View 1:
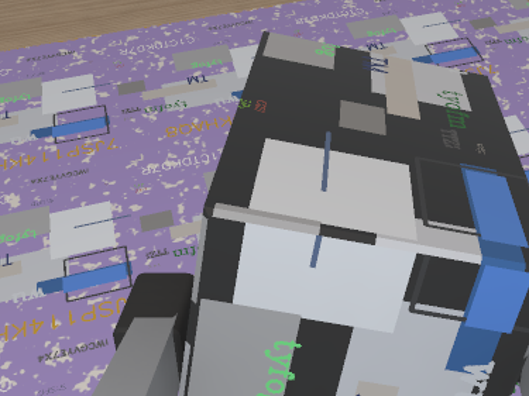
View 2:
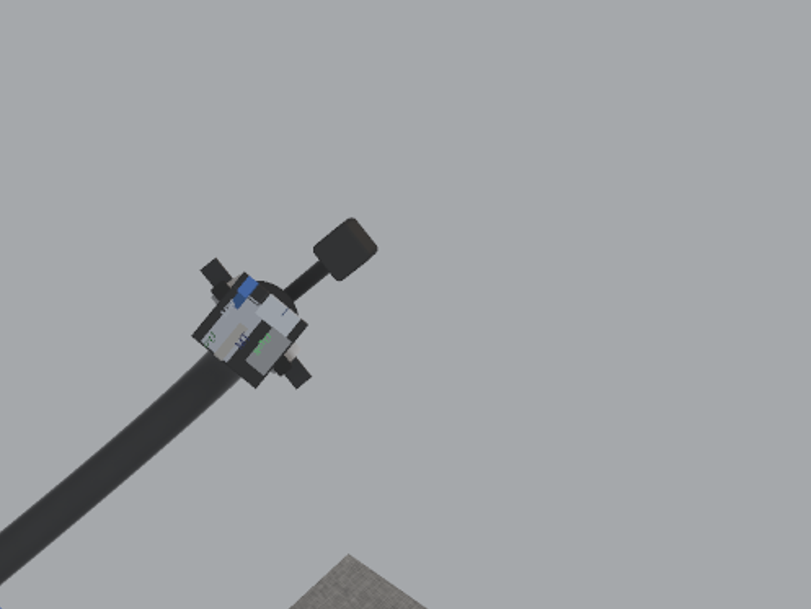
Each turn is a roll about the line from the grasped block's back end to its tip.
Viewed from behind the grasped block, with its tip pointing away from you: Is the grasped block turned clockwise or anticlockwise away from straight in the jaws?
Clockwise

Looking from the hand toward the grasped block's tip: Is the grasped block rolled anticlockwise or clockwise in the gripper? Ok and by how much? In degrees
Clockwise, 11.7°

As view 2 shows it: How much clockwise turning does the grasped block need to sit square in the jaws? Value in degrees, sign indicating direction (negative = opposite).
+11.7
